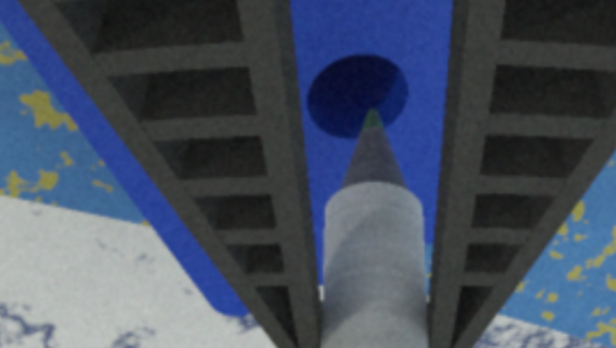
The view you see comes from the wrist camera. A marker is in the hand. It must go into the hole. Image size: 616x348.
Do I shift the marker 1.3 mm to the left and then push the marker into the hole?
No. Tilt the marker's back end 15 deg to the right and 7 deg toward the viewer, pivoting on its leading end. Then make that move, and slide it straight in.
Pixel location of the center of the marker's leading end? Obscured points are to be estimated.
[372, 112]
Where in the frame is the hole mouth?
[357, 97]
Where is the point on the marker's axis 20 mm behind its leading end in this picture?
[373, 207]
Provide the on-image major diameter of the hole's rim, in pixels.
103
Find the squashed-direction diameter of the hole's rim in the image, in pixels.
83
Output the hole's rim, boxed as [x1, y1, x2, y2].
[306, 53, 407, 139]
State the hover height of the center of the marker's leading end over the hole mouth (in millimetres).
6.7
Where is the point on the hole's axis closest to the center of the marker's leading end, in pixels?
[366, 119]
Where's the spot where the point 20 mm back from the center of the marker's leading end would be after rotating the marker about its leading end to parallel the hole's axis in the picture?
[404, 188]
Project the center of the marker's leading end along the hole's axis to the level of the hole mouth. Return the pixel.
[363, 91]
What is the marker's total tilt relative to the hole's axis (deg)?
17
